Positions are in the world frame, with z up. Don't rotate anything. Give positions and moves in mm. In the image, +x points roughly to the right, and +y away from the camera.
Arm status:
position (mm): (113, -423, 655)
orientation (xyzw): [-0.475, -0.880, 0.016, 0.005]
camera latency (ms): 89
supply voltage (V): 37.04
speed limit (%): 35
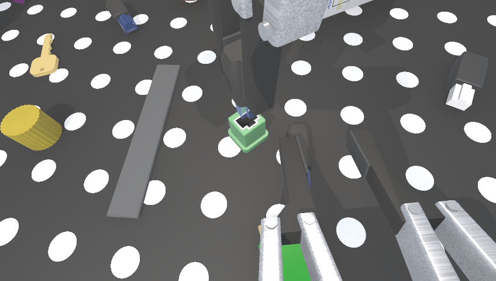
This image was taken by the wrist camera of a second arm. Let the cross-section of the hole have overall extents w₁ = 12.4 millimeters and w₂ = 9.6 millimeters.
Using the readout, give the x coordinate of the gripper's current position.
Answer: 113 mm

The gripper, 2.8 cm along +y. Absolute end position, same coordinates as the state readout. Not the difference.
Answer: (113, -395, 655)

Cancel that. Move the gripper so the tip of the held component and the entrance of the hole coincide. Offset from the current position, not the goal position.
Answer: (-2, 2, -12)
